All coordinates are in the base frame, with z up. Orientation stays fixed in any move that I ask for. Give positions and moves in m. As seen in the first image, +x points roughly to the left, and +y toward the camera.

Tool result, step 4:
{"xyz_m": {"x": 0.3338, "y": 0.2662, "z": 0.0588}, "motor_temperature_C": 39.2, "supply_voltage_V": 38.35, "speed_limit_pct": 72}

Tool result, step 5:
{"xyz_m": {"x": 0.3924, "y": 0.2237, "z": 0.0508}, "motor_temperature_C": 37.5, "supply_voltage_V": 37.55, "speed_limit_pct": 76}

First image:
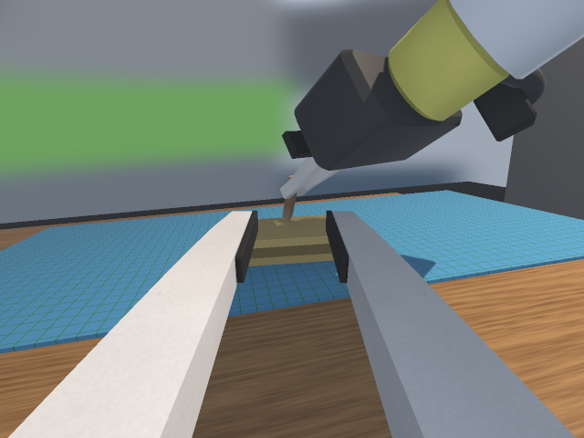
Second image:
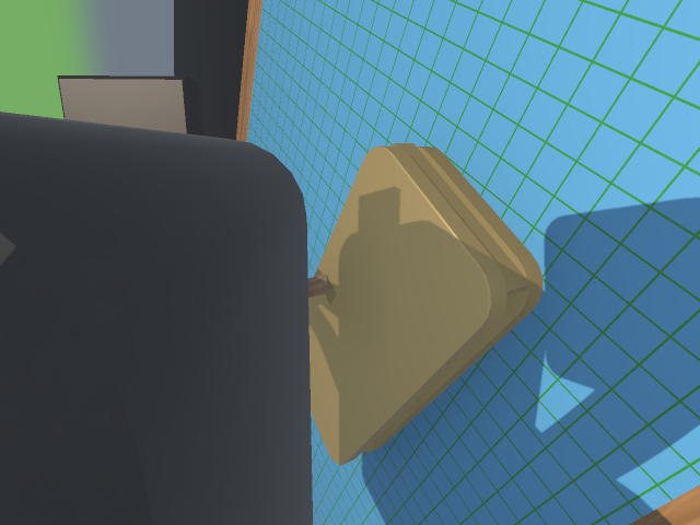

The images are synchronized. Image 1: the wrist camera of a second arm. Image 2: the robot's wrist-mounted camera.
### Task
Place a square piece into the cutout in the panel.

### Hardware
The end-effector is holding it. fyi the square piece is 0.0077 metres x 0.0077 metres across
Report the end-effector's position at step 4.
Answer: {"x": 0.3338, "y": 0.2662, "z": 0.0588}
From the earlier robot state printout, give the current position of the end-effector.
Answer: {"x": 0.3924, "y": 0.2237, "z": 0.0508}
